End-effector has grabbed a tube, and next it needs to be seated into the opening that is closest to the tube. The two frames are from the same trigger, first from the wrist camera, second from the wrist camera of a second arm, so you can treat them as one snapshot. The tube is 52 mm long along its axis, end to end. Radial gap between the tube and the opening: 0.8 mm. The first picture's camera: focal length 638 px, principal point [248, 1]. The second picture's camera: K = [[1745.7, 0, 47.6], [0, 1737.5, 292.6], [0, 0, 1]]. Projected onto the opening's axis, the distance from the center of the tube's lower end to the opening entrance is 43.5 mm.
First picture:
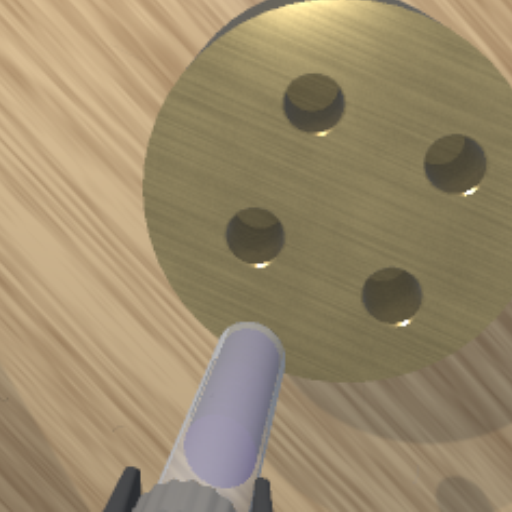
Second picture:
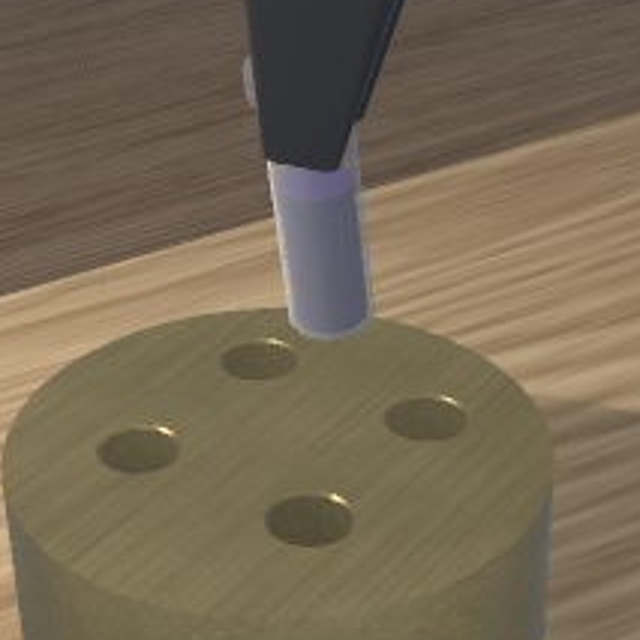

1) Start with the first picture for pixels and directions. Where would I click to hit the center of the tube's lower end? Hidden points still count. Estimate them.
[251, 353]

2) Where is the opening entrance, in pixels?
[255, 237]

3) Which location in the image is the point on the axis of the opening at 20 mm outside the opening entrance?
[249, 274]

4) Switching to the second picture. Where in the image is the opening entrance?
[309, 518]

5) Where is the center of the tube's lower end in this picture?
[332, 318]

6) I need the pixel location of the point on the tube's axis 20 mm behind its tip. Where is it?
[320, 225]

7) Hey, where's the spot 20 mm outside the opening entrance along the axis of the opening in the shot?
[307, 431]

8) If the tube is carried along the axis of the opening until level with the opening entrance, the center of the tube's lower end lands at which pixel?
[335, 514]

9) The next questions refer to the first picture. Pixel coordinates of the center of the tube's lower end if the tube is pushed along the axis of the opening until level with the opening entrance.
[262, 253]

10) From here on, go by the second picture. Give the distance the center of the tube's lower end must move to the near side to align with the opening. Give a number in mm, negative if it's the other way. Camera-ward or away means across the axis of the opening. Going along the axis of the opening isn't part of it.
1.1

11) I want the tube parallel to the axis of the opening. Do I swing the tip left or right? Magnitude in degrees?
5° left

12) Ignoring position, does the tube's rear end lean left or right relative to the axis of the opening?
left

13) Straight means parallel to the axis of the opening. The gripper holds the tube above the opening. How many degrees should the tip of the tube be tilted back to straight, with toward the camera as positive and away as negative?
+6°
